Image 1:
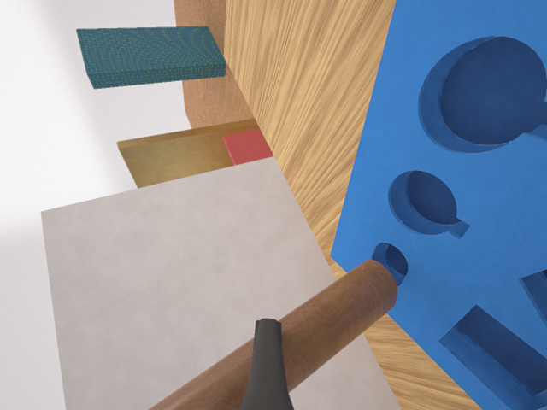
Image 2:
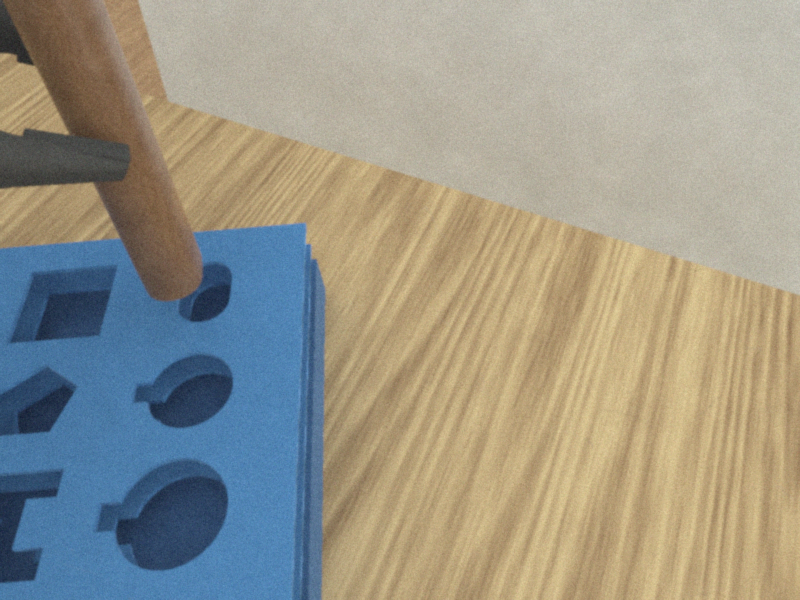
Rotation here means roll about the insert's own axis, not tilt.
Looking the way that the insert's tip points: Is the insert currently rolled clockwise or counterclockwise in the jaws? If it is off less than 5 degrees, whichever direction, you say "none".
none
